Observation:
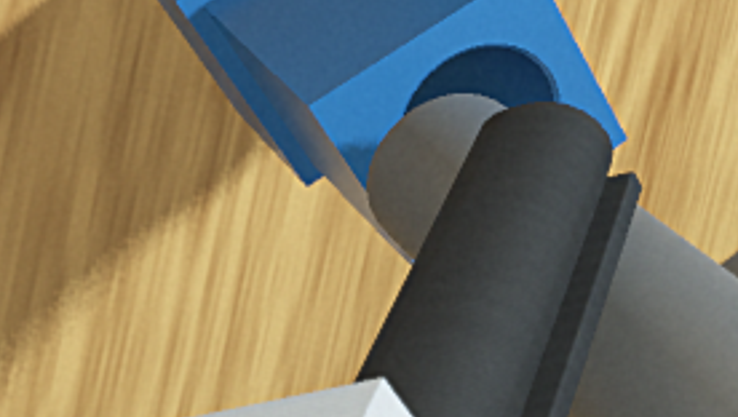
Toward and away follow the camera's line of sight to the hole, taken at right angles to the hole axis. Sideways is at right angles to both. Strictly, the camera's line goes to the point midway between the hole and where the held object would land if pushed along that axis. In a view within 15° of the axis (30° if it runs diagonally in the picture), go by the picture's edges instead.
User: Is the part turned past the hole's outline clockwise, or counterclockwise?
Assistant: counterclockwise
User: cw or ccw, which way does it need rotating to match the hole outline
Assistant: cw
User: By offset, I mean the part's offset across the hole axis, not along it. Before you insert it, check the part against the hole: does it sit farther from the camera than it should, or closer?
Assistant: Closer
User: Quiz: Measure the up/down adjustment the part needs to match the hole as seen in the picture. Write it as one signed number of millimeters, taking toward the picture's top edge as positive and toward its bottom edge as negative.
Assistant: +5.3 mm
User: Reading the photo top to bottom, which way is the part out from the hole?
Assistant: Toward the bottom
